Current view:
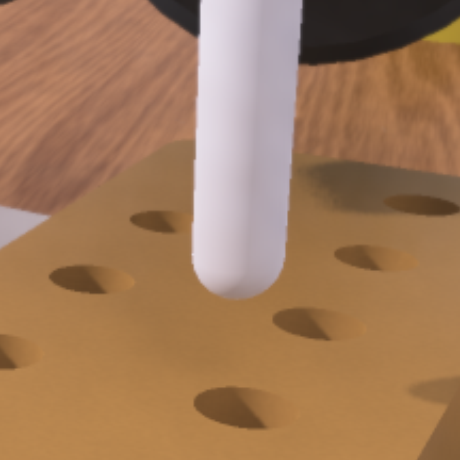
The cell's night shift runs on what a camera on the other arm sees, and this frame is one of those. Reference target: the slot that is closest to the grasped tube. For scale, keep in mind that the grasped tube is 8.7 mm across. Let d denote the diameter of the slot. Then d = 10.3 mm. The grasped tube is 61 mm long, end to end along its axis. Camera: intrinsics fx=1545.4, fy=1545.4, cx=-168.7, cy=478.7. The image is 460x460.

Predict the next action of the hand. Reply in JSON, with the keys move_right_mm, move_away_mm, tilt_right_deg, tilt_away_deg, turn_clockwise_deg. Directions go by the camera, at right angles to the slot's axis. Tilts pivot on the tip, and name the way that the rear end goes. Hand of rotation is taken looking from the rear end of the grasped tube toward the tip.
{"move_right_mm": 2.5, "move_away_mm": -2.6, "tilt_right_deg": 4, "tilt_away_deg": 7, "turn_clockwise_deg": 0}
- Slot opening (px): x=246, y=407
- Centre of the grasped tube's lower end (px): x=236, y=294
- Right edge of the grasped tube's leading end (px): x=257, y=295
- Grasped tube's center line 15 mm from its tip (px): x=243, y=147
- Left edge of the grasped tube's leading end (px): x=215, y=293
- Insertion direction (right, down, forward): [-0.02, 0.89, 0.45]
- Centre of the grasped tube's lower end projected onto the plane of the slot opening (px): x=222, y=394
